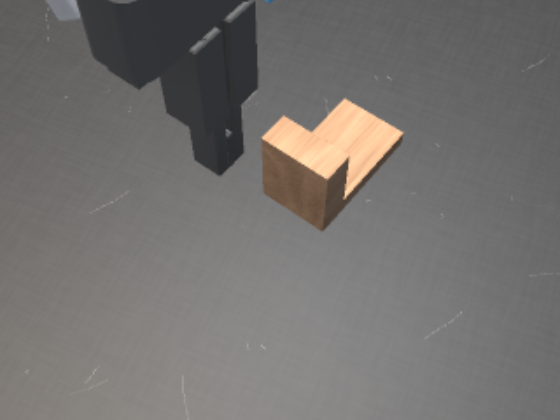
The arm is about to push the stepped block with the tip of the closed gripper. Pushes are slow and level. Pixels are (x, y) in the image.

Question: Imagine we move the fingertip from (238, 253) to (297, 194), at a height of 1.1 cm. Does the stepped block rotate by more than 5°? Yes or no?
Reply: No
